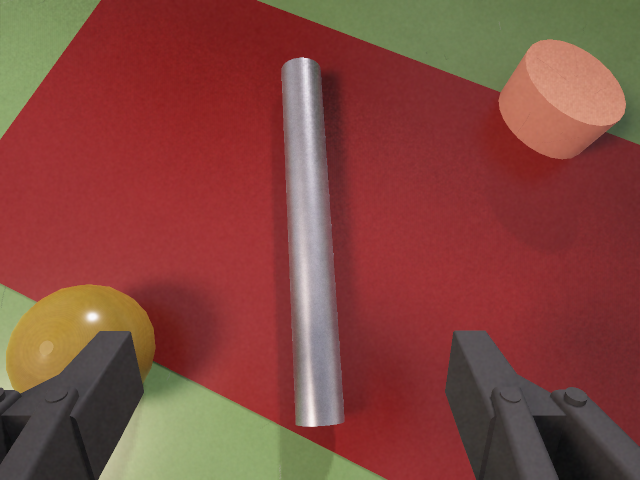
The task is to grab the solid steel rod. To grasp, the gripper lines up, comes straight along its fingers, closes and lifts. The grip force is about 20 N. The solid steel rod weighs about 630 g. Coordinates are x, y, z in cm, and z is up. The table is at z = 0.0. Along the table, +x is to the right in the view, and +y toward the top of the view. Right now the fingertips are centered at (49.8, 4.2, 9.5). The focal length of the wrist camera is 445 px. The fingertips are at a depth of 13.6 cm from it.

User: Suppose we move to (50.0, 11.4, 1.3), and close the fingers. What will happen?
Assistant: It's held firmly, and lifts cleanly.

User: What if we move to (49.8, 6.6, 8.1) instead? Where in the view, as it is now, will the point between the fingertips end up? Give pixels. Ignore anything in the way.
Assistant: (296, 292)

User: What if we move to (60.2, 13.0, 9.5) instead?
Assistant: (587, 105)

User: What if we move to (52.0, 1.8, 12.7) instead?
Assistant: (380, 475)

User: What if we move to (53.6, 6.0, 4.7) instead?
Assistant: (390, 319)

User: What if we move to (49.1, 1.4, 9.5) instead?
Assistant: (265, 464)

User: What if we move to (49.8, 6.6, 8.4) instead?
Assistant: (296, 290)

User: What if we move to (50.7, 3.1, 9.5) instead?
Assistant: (320, 401)
